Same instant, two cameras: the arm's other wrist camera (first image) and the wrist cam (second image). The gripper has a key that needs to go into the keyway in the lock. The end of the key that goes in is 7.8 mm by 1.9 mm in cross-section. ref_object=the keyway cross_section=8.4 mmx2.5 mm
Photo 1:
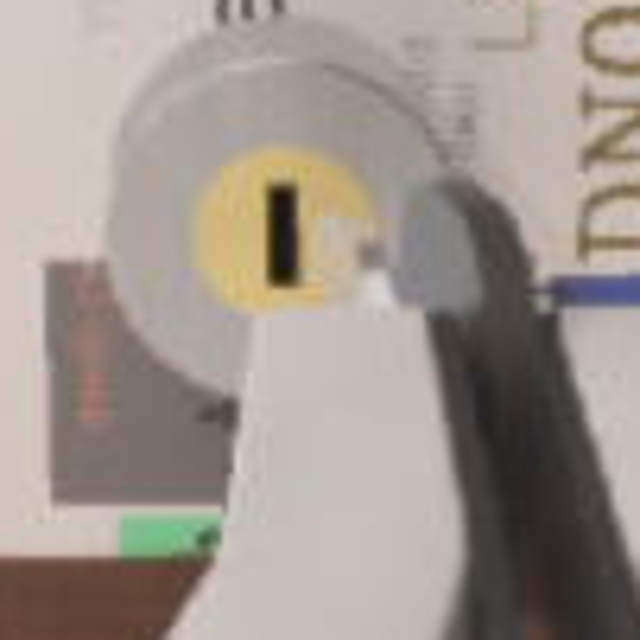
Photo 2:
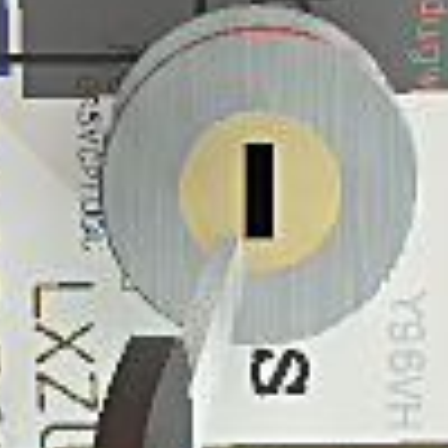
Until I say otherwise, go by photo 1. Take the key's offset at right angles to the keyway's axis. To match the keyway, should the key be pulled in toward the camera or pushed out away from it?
Pushed out
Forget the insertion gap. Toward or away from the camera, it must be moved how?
Away from the camera
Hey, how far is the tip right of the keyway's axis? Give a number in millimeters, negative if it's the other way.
2.8
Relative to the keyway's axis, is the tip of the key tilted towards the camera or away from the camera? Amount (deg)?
8° away
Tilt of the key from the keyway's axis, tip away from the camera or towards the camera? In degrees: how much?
8° away
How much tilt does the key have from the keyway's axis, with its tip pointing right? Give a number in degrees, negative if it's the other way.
-9
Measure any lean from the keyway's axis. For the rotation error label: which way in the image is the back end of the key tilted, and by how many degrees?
Right, 9°
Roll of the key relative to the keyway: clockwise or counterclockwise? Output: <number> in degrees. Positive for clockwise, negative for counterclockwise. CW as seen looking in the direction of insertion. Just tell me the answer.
1
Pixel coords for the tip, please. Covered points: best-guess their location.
(321, 241)
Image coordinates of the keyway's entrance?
(283, 234)
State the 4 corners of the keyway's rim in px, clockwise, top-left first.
(266, 181), (298, 181), (299, 286), (267, 287)
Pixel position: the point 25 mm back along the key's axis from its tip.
(393, 320)
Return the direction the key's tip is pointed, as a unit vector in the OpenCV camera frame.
[-0.15, -0.03, 0.99]
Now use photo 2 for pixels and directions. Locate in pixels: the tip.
(232, 266)
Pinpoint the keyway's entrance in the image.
(259, 191)
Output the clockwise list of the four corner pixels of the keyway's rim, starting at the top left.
(244, 142), (274, 142), (273, 239), (245, 240)
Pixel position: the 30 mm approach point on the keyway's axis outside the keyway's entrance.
(274, 282)
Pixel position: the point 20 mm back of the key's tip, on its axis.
(197, 372)
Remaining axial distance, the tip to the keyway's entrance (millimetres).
11.5 mm
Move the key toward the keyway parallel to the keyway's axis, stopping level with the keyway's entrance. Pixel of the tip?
(229, 233)
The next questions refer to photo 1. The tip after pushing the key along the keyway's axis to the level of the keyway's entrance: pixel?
(316, 189)
